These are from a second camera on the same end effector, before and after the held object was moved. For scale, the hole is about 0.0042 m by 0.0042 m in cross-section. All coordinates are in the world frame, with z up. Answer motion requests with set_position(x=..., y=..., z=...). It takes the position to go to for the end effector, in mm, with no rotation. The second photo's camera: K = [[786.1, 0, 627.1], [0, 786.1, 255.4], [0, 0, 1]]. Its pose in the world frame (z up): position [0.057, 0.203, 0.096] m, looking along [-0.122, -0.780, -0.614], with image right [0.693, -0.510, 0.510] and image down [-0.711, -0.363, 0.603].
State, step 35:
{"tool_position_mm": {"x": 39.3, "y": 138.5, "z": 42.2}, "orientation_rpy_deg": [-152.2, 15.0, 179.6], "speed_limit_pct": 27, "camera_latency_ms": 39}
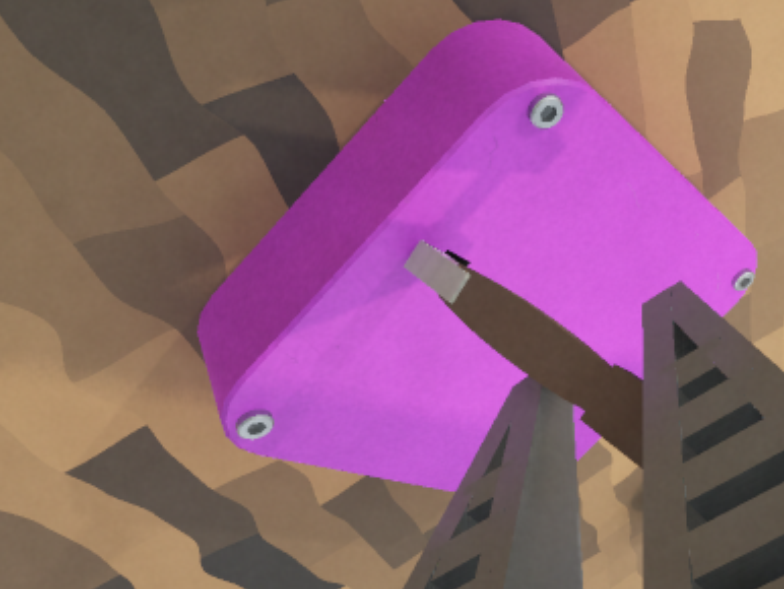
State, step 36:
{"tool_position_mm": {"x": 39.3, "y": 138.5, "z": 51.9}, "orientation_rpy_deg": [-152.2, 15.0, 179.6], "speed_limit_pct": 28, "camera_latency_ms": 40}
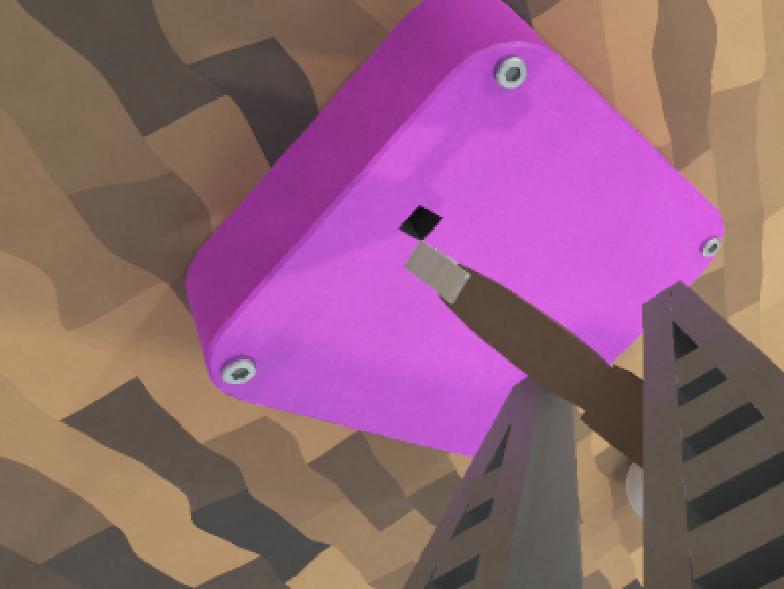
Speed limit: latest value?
28%
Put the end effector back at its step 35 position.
set_position(x=39.3, y=138.5, z=42.2)
